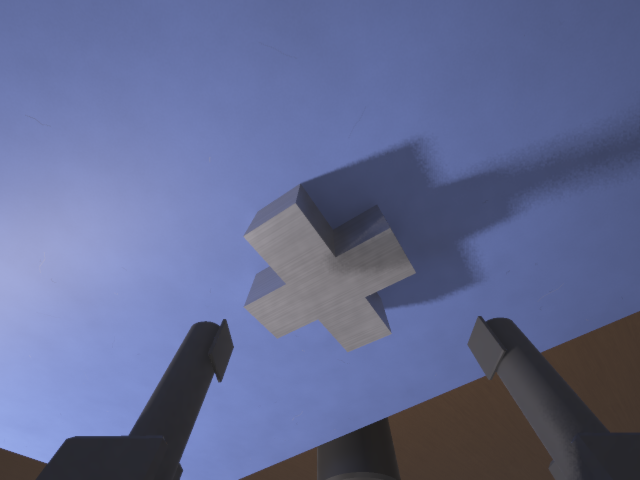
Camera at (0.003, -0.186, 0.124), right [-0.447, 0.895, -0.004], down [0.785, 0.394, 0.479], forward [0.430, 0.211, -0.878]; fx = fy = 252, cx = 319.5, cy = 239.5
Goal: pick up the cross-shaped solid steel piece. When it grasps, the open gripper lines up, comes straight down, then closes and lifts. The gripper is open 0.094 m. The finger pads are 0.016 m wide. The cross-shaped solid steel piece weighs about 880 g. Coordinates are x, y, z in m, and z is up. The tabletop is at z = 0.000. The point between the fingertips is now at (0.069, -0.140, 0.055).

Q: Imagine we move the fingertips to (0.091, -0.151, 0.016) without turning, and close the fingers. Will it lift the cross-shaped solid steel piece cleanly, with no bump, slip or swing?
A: Yes

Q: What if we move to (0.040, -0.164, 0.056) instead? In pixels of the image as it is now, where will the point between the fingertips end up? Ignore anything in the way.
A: (331, 254)

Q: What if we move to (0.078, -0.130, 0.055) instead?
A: (360, 353)
